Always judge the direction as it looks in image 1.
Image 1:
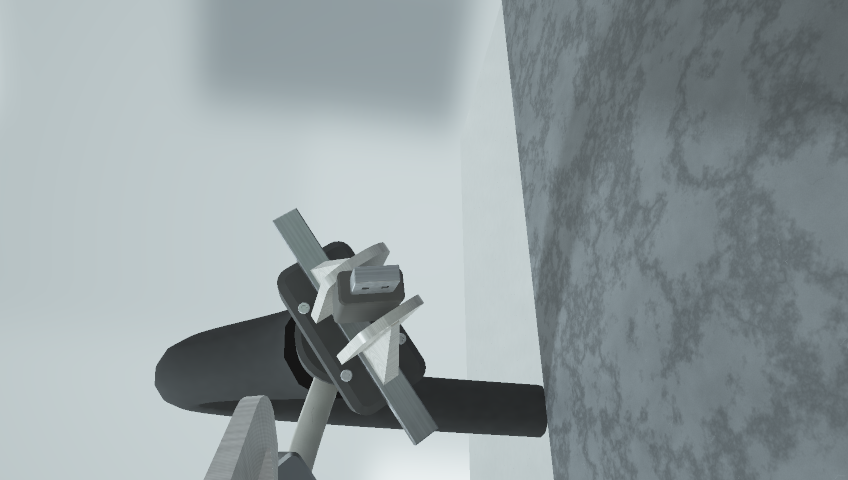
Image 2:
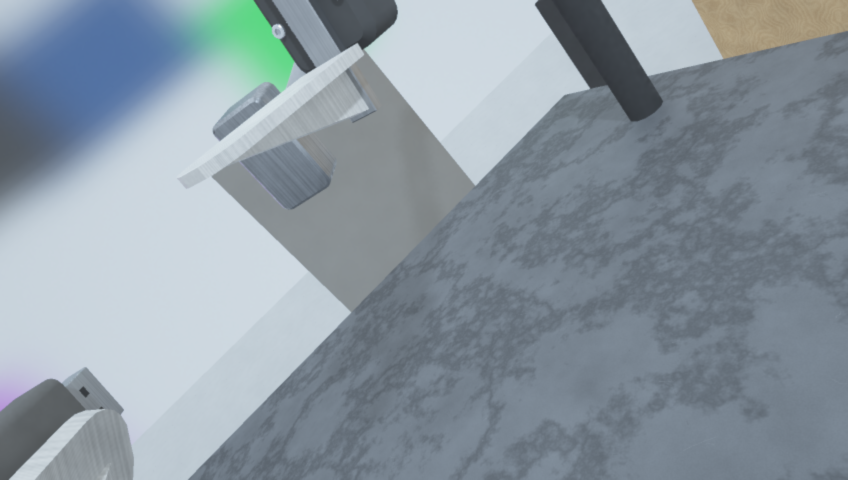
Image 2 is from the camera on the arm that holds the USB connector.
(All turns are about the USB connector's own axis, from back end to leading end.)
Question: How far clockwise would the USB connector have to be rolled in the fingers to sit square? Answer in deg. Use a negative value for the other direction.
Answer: -29

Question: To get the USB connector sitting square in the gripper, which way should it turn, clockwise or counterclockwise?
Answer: counterclockwise
